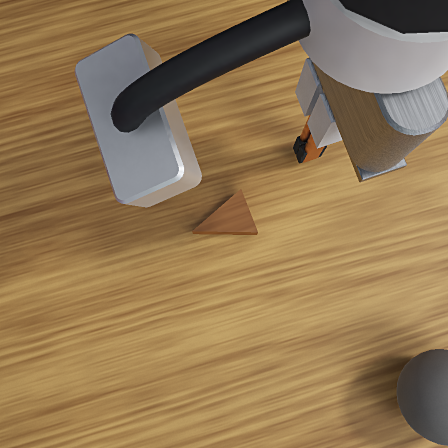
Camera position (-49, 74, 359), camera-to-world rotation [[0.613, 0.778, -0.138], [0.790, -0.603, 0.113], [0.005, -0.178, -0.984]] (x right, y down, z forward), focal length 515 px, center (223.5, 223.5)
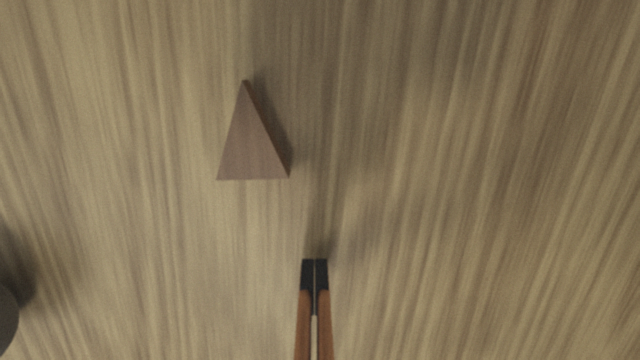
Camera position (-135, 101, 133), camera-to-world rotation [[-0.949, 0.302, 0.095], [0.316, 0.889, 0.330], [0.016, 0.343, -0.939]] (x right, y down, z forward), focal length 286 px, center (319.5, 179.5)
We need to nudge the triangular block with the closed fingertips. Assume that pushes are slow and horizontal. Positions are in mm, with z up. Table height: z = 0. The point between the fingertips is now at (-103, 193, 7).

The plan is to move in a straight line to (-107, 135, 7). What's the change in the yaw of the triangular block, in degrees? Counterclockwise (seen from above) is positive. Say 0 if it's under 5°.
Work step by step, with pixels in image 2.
The push goes from (314, 271) to (281, 170).
In image 2, it goes mostly up.
The center of mass is at (251, 145).
The push's line passes right of the center of mass.
Pushing up, right of the center of mass, turns it counterclockwise.
Answer: 15

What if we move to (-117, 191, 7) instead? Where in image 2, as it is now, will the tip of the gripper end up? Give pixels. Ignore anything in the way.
(337, 260)
